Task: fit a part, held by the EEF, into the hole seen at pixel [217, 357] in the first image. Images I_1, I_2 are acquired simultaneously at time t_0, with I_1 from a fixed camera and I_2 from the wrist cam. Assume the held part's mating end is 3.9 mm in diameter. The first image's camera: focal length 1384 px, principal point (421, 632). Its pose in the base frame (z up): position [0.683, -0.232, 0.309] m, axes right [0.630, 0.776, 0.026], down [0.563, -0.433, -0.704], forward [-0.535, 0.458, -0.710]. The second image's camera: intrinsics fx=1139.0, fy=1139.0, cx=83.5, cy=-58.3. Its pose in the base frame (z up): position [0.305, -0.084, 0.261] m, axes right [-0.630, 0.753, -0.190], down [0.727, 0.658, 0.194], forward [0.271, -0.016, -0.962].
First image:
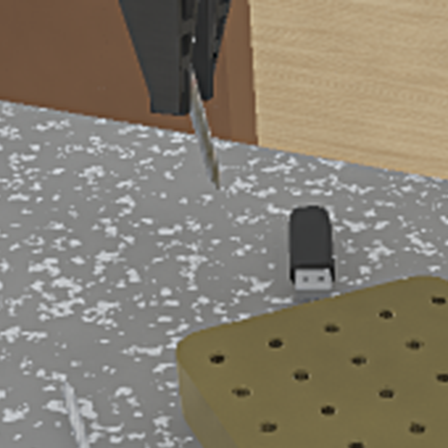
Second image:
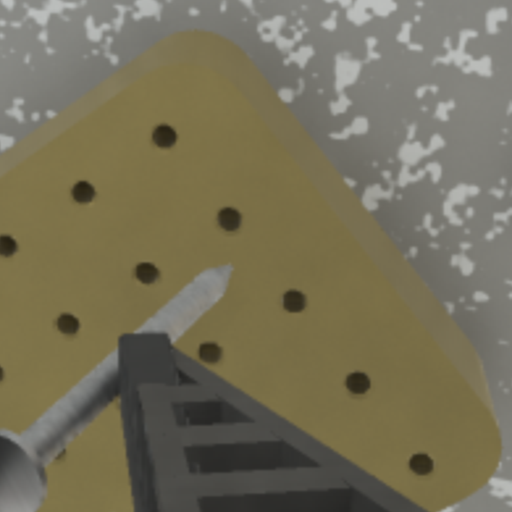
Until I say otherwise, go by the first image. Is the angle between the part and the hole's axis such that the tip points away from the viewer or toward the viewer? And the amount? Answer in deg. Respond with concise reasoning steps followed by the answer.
If it were straight, the part would be seen about 63° from end-on
It's seen about 44° from end-on
Its tail end leans 63 - 44 = 19° toward the viewer, so its tip points away from the viewer
So: away, 19°
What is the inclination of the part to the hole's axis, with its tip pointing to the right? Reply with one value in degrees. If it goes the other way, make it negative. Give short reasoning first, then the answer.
Tip at (218, 189)
30 mm back along its center line: (196, 108)
If it were straight, that would be at (209, 85)
The difference has a component of 15.9 px to the left
At about 3.8 px/mm, that's 15.9 / 3.8 = 4.2 mm
Its tail end leans asin(4.2 / 30) = 8° that way, so its tip points to the right
So: 8
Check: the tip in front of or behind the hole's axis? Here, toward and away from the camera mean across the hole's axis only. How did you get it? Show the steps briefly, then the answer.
The first image: tip at (218, 189), hole at (217, 357)
The second image: tip at (230, 266), hole at (164, 138)
Let g be the gap along the axis, d the offset away from the first image's camera, and s the offset to the right in the first image
s ≈ 4.5 mm
In the first image it looks 46.5 mm out along the axis: 0.83 g + 0.56 d = 46.5
In the second image it looks 14.0 mm across the axis (right is positive): 0.81 d + 0.59 s = 14.0
Solving: g = 46.6 mm, d = 14.0 mm
So: behind
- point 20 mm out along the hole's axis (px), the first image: (212, 299)
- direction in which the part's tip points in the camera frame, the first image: [0.07, 0.42, 0.90]
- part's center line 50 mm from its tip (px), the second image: (20, 462)
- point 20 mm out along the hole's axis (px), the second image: (148, 183)
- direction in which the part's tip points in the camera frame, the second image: [0.52, -0.14, 0.84]
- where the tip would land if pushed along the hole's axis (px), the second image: (248, 141)
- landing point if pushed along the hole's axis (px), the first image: (230, 330)
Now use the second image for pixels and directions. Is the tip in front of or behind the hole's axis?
in front
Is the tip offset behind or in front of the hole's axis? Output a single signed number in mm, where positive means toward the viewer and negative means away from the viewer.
3.4
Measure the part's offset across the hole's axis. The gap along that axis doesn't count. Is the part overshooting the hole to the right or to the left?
right
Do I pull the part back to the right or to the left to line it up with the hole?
left
